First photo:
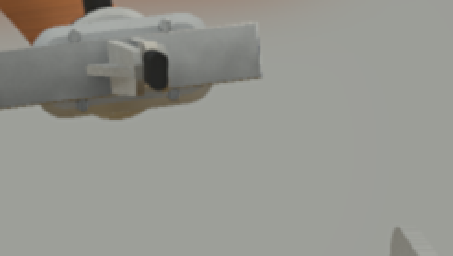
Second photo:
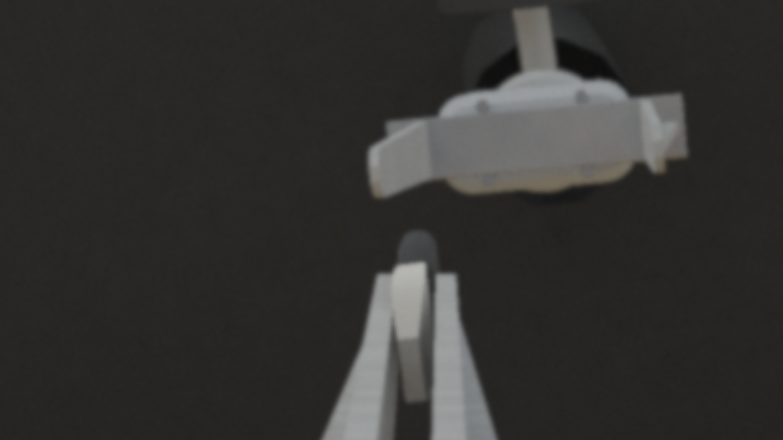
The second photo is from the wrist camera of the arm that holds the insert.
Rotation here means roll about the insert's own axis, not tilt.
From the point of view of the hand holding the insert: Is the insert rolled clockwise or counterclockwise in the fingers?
counterclockwise
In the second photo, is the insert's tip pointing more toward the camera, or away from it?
away
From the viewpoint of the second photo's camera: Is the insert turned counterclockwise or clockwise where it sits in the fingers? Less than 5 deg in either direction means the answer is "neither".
counterclockwise
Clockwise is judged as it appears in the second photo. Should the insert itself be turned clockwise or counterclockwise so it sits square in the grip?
clockwise
